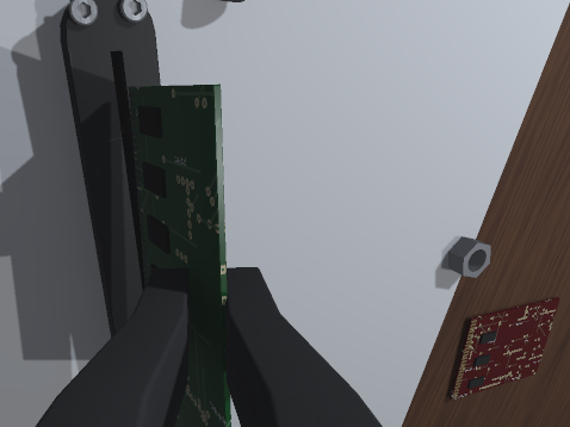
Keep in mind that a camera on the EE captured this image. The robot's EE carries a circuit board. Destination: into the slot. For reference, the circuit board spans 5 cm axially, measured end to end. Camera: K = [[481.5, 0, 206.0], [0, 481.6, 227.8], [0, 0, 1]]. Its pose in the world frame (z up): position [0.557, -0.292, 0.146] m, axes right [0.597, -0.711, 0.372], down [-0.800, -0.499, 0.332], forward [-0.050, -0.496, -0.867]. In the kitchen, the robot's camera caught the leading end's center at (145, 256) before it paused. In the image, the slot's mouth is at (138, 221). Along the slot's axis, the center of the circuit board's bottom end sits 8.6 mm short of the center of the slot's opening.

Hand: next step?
Swing the circuit board's back end 4° to the left and 5° toward the bottom of the picture, pivoting on its leading end. Roll it 4° anticlockwise, as seen from its back end. Shift the circuit board 0.6 mm to the right and 7.9 mm toward the top of the picture. Then slide it straight in.
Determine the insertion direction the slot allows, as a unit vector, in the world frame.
[0.00, 0.00, -1.00]
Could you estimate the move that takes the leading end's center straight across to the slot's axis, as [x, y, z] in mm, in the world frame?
[6.5, 4.6, 0.0]
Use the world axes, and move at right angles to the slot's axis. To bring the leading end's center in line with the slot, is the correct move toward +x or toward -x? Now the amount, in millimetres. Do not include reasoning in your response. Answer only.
+x, 6.5 mm
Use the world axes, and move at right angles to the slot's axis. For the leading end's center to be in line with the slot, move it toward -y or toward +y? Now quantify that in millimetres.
+y, 4.6 mm
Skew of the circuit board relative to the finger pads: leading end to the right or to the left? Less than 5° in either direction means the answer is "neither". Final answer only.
left
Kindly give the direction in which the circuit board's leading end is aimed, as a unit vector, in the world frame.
[-0.11, 0.00, -0.99]
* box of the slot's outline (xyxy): [110, 54, 159, 352]
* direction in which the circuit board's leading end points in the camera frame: [-0.44, -0.25, 0.86]
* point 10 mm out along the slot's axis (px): (147, 232)
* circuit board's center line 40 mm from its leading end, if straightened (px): (192, 325)
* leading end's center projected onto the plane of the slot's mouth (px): (137, 245)
